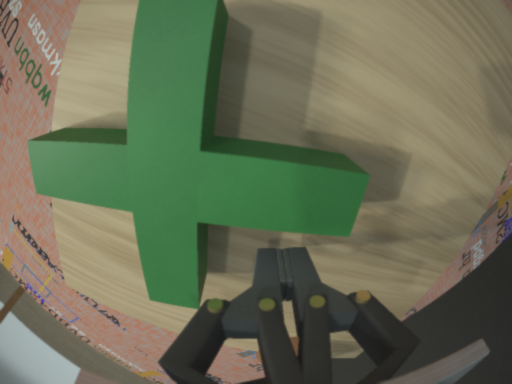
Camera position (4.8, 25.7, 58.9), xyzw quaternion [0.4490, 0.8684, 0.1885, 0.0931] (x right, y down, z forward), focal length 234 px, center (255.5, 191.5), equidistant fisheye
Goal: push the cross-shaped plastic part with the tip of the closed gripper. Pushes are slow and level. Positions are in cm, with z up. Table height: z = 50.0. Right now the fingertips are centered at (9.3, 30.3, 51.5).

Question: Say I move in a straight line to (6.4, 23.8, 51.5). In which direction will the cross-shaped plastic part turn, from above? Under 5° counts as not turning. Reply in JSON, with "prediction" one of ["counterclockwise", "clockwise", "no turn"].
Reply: {"prediction": "counterclockwise"}

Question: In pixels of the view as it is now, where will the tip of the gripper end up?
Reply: (174, 102)

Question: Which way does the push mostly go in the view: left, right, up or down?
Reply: up

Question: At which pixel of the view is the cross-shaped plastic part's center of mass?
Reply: (173, 171)

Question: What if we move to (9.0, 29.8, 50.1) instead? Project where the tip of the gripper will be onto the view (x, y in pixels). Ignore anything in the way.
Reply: (274, 229)

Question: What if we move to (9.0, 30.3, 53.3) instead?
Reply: (291, 286)

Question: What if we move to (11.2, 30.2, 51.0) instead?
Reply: (252, 274)

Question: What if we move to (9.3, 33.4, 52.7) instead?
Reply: (336, 302)
